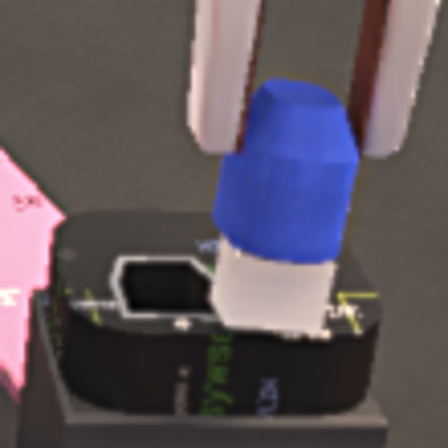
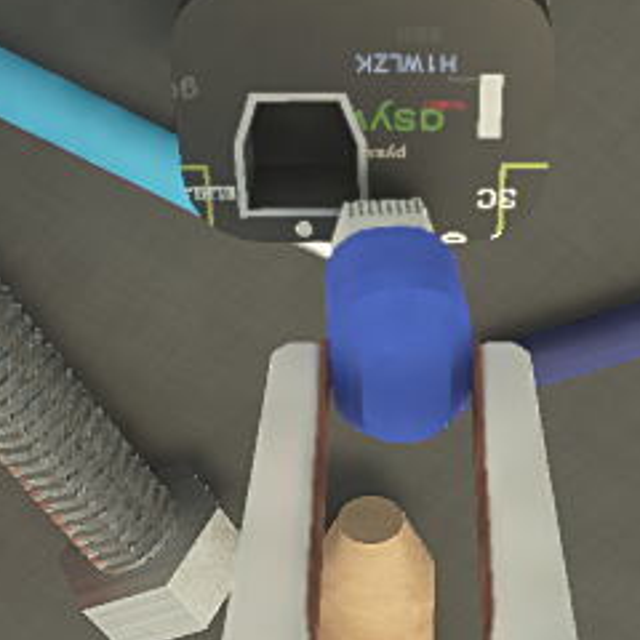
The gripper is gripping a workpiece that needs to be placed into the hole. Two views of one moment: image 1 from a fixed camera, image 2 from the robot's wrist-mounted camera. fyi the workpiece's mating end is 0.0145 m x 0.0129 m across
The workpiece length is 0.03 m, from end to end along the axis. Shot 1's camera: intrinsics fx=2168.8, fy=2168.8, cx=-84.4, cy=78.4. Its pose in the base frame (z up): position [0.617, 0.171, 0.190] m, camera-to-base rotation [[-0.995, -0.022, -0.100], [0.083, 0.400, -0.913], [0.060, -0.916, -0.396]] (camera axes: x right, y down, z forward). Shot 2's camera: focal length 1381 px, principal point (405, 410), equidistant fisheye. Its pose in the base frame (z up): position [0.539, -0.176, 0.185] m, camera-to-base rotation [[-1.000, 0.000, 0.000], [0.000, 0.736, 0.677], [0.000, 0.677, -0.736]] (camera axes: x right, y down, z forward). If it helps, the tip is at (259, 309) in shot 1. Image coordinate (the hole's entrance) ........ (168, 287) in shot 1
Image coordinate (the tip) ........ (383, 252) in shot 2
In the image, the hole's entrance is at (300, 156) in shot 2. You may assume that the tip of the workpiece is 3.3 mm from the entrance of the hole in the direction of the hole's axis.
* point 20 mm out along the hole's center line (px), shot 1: (183, 157)
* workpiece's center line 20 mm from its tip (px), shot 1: (287, 169)
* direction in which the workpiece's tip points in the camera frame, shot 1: [-0.14, 0.95, 0.28]
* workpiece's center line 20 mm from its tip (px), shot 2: (398, 342)
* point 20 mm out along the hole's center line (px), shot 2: (289, 255)
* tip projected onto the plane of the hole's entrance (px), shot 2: (384, 236)
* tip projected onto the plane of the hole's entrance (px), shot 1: (256, 331)
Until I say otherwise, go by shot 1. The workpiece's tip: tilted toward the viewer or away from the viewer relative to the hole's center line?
toward
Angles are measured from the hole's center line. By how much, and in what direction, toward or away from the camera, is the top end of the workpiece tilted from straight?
8° away from the camera
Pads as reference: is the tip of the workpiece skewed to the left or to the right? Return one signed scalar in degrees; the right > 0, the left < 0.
-5
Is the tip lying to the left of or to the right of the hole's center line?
right
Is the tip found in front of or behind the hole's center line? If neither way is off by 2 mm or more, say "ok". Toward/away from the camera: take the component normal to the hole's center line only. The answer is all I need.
in front
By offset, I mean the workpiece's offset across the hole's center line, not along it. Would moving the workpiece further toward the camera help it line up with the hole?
No
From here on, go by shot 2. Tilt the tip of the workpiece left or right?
Right
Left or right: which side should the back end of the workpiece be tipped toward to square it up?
Left
